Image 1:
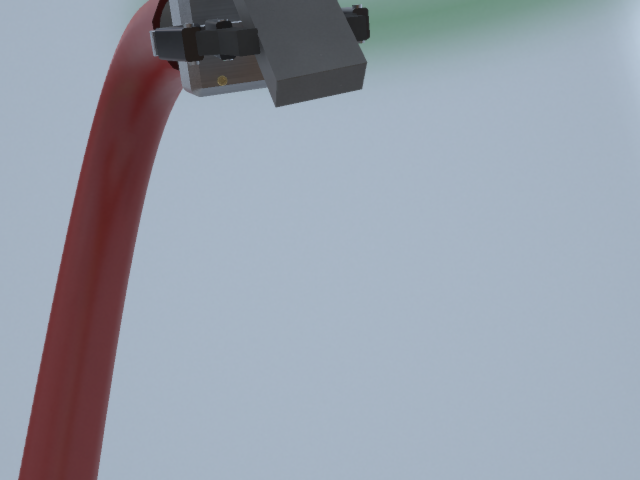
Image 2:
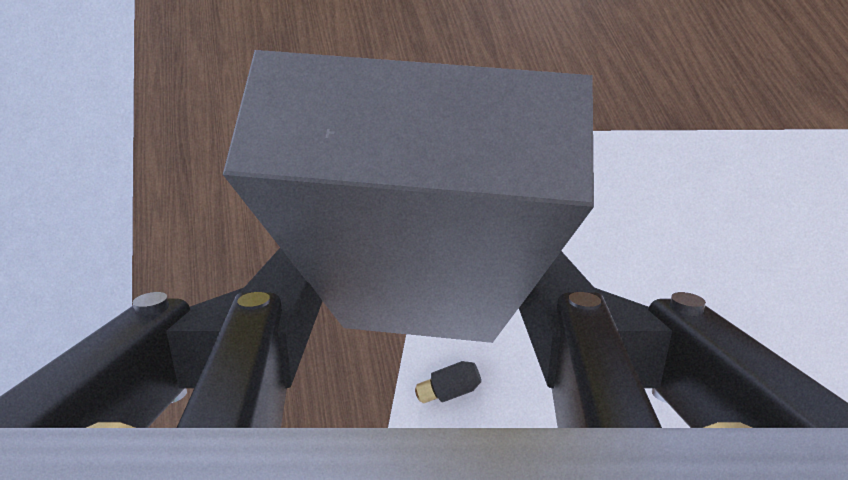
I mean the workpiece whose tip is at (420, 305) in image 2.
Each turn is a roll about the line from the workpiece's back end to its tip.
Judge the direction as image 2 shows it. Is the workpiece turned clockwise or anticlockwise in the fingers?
clockwise
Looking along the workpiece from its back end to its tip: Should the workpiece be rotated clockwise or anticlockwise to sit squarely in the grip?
anticlockwise
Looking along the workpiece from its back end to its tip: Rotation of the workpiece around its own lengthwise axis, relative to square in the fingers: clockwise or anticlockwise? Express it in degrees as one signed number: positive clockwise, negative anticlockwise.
6
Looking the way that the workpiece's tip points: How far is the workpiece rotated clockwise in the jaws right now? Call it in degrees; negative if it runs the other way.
6
